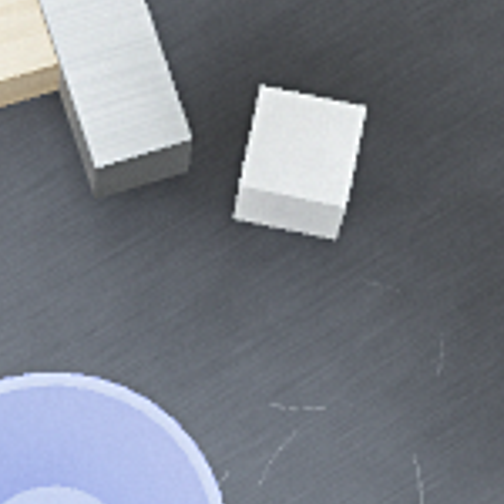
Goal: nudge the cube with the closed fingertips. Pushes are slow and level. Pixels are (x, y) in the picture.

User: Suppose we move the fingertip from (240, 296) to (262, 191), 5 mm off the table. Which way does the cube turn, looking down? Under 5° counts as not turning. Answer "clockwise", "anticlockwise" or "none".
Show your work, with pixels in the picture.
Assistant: In the picture, it goes mostly up.
The center of mass is at (298, 163). Projected to the push's height, it's at (296, 175).
The push's line passes left of the center of mass.
Pushing up, left of the center of mass, turns it clockwise.
Answer: clockwise
